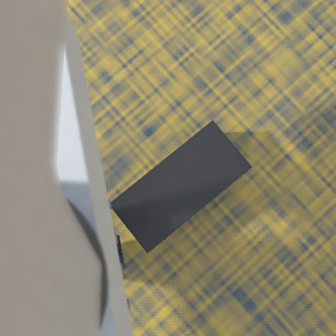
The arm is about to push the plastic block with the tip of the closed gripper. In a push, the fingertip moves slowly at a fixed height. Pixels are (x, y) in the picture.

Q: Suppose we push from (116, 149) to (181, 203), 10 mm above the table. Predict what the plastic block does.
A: It slides, and turns counterclockwise by about 40° (seen from above).
